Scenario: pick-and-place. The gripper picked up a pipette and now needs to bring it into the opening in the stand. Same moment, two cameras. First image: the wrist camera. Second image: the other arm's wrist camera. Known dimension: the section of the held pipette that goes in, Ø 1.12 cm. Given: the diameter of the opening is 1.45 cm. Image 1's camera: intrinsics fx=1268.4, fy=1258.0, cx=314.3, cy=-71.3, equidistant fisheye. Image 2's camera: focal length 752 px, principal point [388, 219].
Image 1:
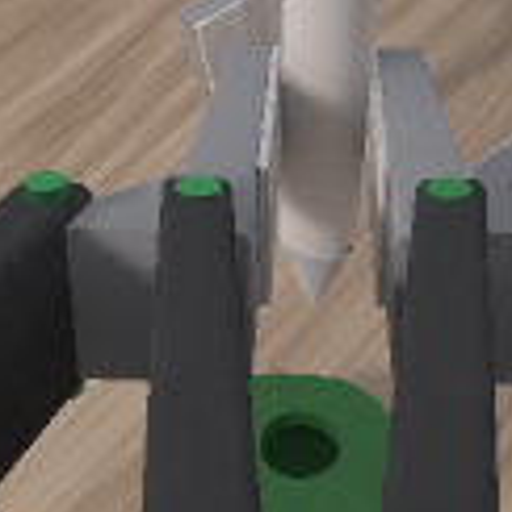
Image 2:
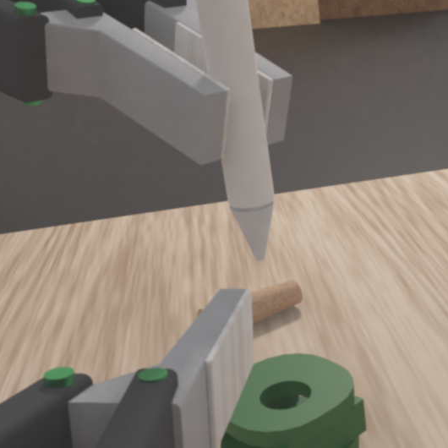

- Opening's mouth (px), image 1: [300, 444]
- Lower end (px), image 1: [314, 300]
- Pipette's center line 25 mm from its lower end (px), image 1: [320, 187]
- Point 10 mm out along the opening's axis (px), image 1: [299, 414]
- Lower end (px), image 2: [260, 259]
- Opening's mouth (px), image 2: [285, 394]
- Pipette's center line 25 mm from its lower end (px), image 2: [246, 167]
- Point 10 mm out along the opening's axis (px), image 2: [281, 363]
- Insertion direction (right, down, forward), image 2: [0.07, 0.94, 0.34]
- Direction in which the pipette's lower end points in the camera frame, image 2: [0.07, 0.92, 0.38]
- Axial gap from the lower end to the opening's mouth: 42 mm
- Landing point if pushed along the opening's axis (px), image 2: [280, 399]
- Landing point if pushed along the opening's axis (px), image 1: [314, 441]
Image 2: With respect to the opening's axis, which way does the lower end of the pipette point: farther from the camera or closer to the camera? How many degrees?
2.7° farther
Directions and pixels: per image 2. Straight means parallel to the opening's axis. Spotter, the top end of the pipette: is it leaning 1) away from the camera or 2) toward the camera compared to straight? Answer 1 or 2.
2
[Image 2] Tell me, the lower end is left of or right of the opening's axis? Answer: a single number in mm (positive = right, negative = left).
-2
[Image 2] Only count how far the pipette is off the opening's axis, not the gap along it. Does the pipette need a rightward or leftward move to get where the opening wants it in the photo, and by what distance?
Rightward, 2 mm
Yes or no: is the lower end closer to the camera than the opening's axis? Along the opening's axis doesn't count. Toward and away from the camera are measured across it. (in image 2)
Yes
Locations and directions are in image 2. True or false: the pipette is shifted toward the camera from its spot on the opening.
True
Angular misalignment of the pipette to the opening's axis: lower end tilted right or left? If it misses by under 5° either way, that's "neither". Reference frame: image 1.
neither
